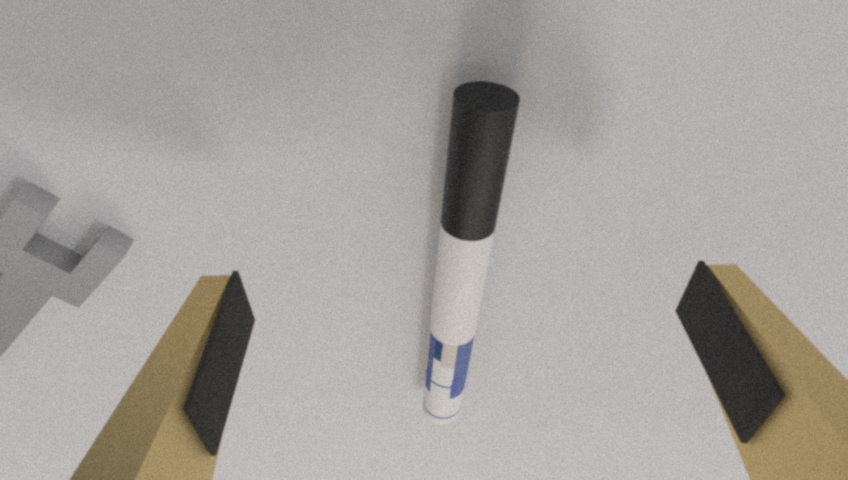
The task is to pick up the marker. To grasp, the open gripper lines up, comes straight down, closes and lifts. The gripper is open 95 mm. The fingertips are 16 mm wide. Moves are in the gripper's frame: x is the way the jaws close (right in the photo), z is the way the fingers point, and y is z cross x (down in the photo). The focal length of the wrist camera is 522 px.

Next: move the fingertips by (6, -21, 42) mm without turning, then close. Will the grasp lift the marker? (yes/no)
yes

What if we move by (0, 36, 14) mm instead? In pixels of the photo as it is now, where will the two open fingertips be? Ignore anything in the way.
(289, 344) and (625, 337)

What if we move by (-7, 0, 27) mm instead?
(243, 217) and (615, 209)
